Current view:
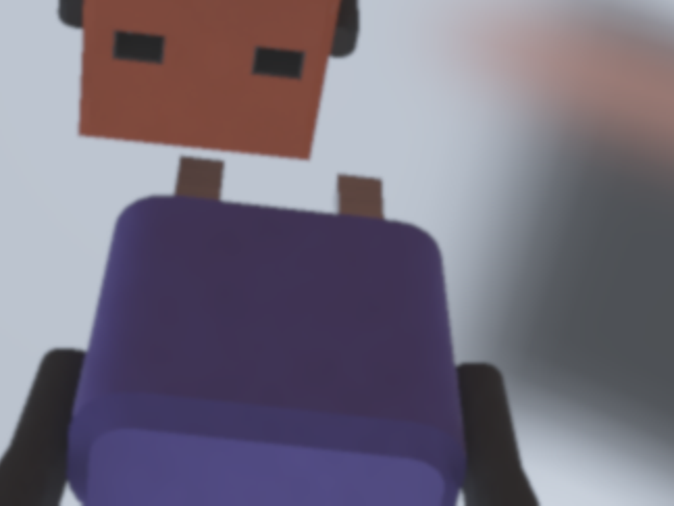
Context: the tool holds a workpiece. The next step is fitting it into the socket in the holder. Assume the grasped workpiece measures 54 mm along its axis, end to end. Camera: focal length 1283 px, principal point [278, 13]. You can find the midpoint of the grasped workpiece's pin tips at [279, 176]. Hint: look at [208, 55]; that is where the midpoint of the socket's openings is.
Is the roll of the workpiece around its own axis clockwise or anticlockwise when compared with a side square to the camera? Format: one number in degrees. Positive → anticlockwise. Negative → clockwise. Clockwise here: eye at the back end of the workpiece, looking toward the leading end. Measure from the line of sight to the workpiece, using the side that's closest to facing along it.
-5
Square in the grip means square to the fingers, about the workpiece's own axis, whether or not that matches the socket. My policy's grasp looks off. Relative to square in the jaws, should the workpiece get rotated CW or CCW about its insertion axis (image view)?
CCW
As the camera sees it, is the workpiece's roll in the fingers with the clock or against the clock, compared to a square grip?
with the clock
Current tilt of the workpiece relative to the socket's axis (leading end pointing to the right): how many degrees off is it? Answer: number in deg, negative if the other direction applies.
+1
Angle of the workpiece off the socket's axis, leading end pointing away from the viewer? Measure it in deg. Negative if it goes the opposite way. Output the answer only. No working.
+5
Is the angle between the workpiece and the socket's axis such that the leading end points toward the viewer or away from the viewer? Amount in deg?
Away, 5 deg
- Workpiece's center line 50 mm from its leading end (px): [265, 464]
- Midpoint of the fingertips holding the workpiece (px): [271, 379]
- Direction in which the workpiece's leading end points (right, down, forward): [0.03, -0.50, 0.86]
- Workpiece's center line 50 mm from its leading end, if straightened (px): [270, 491]
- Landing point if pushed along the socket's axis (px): [283, 60]
